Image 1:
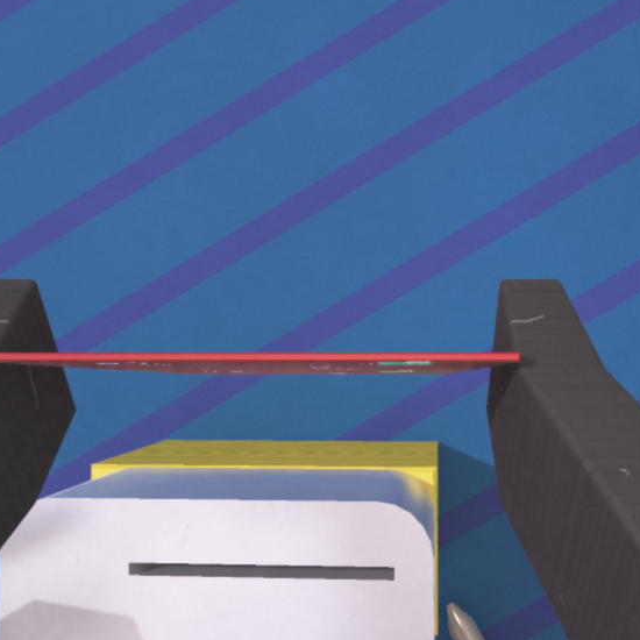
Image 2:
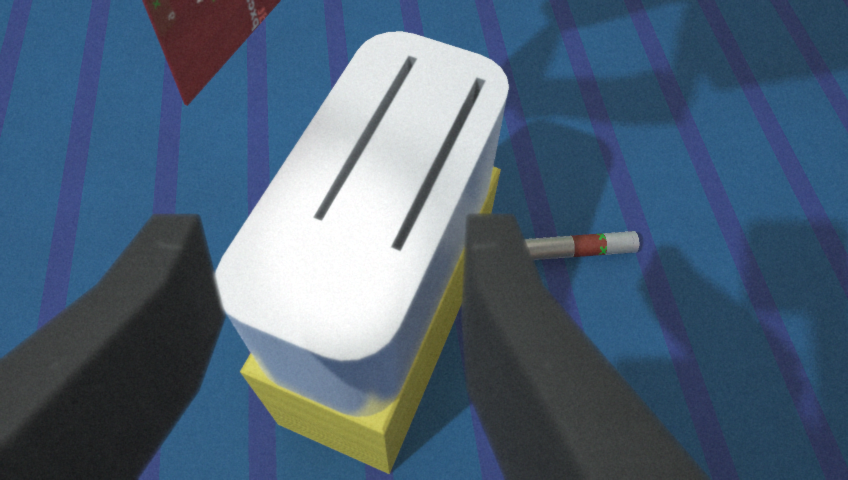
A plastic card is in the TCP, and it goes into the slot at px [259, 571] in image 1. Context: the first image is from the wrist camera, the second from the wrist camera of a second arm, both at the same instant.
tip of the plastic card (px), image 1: (317, 371)
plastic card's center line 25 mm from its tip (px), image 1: (305, 369)
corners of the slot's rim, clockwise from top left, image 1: (128, 562), (394, 567), (394, 580), (128, 575)
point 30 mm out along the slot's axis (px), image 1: (220, 619)
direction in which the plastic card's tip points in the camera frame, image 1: [0.00, 0.09, 1.00]
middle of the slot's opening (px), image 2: (368, 131)
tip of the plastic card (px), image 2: (245, 39)
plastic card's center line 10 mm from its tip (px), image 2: (236, 6)
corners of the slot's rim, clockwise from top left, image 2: (408, 55), (417, 58), (322, 222), (311, 218)
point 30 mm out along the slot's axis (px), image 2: (361, 39)
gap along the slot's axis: 3.6 mm
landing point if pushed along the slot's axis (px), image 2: (248, 49)
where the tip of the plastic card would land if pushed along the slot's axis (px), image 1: (319, 371)
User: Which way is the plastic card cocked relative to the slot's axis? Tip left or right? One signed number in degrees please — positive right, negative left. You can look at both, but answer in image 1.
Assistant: -4
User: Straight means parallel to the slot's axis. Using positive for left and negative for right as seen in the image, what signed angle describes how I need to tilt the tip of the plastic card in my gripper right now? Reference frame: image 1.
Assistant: -4°
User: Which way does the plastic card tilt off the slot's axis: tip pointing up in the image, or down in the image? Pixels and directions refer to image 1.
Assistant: down
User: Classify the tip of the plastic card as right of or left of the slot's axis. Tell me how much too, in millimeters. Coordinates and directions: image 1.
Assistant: 12.4 mm right
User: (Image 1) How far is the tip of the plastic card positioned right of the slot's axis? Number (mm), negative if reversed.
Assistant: 12.4
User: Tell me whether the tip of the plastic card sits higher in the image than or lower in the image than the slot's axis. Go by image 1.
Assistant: higher
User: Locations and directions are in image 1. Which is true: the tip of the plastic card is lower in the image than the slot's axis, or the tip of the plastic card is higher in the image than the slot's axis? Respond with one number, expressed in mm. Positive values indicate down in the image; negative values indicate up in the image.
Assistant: -41.4
